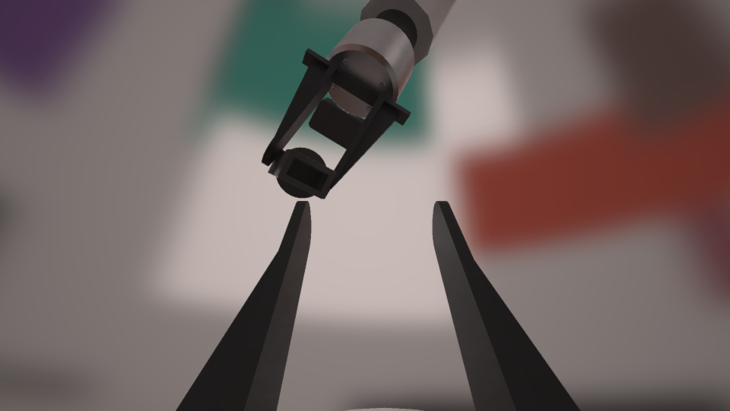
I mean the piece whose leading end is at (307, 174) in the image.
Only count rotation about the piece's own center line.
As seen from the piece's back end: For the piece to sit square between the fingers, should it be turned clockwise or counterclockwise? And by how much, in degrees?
counterclockwise, 4°
